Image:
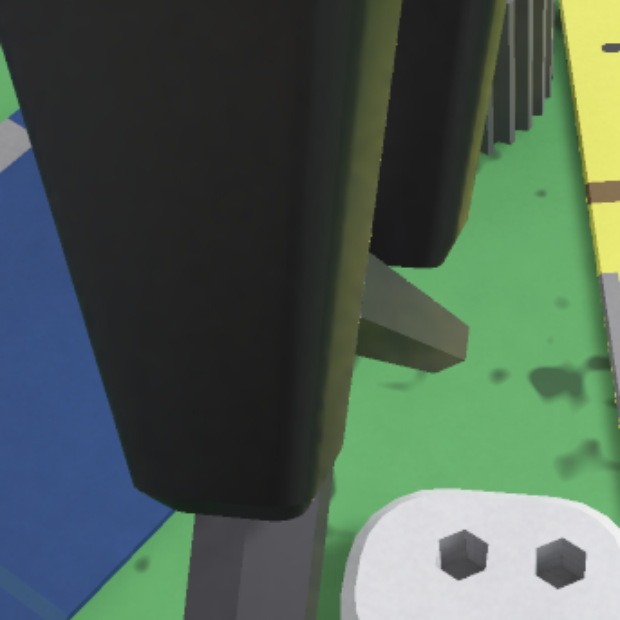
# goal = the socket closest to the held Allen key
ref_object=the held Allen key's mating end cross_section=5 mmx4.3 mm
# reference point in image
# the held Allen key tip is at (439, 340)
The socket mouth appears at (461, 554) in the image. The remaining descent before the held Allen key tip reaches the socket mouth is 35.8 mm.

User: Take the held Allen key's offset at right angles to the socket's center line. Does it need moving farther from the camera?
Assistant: Yes.
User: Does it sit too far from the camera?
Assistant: No.
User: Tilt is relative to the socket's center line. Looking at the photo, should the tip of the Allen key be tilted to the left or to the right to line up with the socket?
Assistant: To the left.
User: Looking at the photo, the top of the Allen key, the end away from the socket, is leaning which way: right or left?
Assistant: left
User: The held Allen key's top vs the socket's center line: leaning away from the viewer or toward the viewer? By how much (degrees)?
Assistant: 33.1° toward
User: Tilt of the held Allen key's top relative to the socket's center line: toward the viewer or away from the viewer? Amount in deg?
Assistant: 33.1° toward
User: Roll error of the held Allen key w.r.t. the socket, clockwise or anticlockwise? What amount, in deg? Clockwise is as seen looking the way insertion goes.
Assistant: 2.3° clockwise
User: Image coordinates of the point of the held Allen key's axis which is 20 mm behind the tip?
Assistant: (406, 324)
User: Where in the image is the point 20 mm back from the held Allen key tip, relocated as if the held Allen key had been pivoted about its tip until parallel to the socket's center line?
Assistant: (422, 149)
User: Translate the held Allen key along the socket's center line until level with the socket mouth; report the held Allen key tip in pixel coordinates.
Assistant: (457, 561)
